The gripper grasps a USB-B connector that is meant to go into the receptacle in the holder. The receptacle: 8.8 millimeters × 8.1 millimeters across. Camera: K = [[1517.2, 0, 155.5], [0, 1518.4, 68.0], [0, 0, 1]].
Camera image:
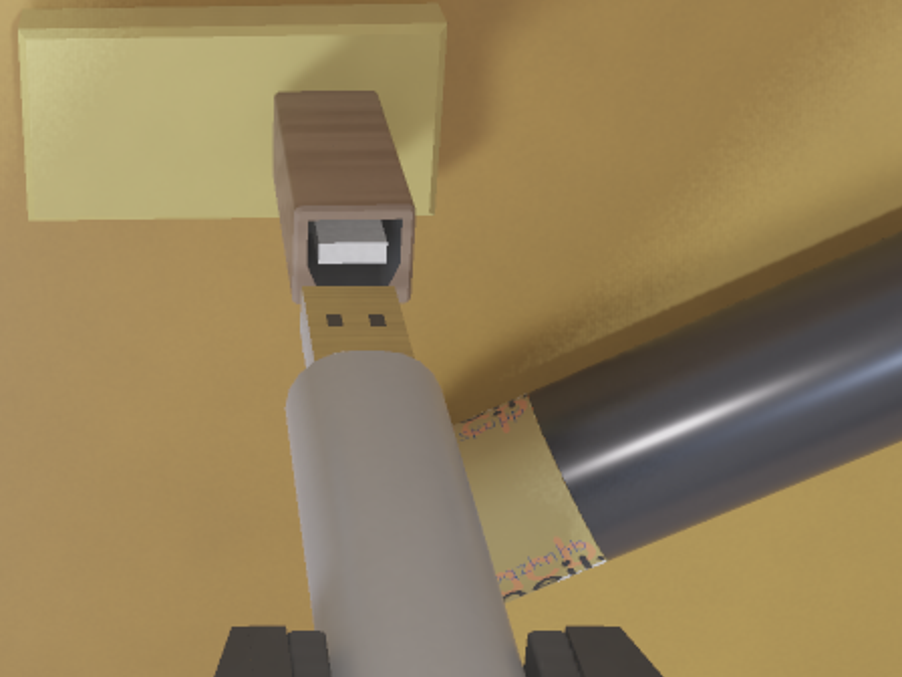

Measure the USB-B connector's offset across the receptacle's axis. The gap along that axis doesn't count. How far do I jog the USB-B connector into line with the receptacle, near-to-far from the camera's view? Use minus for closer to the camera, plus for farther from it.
+0.6 mm
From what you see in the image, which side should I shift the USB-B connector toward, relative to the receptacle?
The right
